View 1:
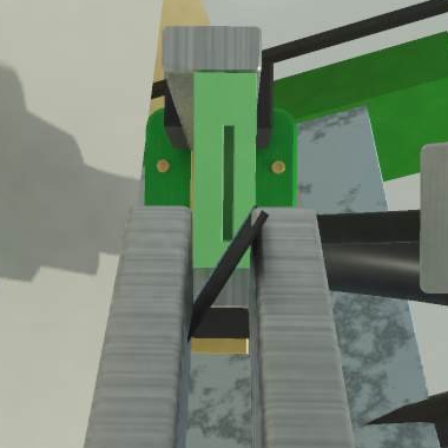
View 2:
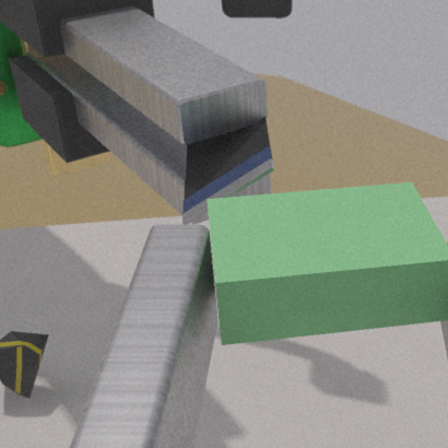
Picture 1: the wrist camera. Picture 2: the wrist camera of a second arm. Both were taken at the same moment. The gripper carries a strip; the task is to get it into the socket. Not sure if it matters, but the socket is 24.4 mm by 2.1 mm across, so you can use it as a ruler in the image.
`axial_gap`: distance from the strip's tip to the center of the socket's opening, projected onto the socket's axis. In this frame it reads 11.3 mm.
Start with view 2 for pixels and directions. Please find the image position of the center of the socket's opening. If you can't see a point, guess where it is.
[299, 216]
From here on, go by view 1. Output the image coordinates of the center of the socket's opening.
[228, 183]
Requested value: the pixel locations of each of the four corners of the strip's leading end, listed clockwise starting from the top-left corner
[254, 205], [257, 207], [196, 303], [193, 301]
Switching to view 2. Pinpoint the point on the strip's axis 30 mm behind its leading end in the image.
[224, 136]
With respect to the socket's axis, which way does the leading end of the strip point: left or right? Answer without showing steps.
left
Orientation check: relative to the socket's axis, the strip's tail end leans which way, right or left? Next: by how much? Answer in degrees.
right, 3°
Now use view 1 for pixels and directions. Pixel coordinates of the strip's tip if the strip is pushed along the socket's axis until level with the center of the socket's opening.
[226, 247]
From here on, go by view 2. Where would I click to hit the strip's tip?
[227, 197]
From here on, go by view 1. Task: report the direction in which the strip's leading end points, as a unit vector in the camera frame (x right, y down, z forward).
[0.01, -0.09, 1.00]
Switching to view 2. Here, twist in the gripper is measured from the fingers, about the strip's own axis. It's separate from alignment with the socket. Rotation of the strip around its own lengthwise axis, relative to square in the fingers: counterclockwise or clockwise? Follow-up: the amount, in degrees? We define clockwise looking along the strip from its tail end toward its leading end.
clockwise, 32°
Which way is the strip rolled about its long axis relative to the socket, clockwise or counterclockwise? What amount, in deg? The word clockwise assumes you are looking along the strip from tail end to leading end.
clockwise, 32°
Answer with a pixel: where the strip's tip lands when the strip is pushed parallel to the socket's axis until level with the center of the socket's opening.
[231, 223]
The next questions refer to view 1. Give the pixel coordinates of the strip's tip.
[225, 254]
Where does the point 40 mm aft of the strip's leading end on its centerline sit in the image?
[226, 277]
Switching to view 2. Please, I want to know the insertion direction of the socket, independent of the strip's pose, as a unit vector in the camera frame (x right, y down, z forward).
[0.18, 0.55, -0.82]
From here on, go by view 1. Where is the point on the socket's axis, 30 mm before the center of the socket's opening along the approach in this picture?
[226, 192]
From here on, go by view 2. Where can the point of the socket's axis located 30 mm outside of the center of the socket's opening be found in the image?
[280, 153]
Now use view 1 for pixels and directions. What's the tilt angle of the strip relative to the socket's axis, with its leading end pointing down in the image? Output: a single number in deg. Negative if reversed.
3
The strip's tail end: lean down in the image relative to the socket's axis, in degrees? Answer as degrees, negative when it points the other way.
-3
